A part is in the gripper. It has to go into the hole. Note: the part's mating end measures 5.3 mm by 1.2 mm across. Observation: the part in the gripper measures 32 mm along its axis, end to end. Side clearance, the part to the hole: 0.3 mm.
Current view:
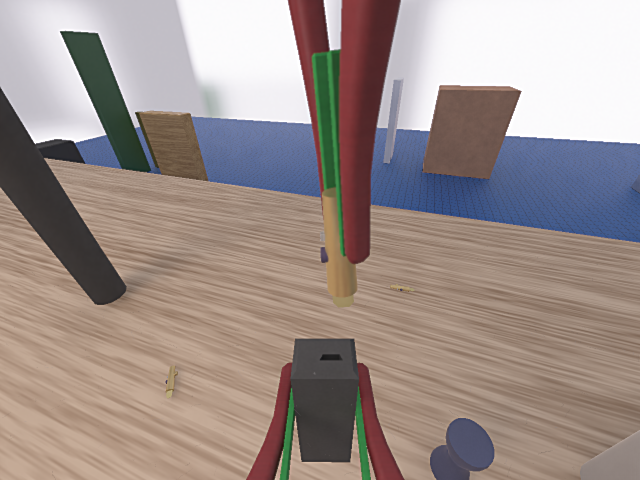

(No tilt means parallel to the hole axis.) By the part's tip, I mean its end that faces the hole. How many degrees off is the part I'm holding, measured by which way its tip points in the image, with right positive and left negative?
4°

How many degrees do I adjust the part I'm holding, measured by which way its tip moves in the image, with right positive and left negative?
-4°

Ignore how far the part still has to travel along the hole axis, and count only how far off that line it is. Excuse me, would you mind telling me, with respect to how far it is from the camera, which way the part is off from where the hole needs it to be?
Too far from the camera

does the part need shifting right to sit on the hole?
no

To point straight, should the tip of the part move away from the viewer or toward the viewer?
toward

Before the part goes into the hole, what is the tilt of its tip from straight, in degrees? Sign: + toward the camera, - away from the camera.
-3°

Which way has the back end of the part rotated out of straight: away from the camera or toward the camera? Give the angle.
Toward the camera, 3°
